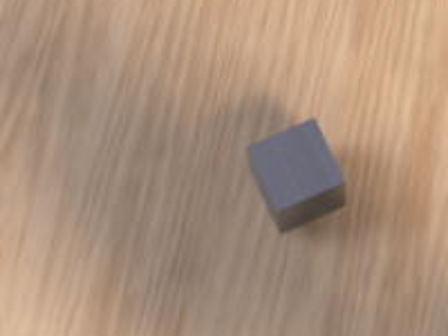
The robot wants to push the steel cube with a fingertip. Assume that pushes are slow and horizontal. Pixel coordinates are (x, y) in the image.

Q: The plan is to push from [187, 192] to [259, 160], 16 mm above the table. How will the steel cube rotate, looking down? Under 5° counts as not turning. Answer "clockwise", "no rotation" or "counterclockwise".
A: clockwise
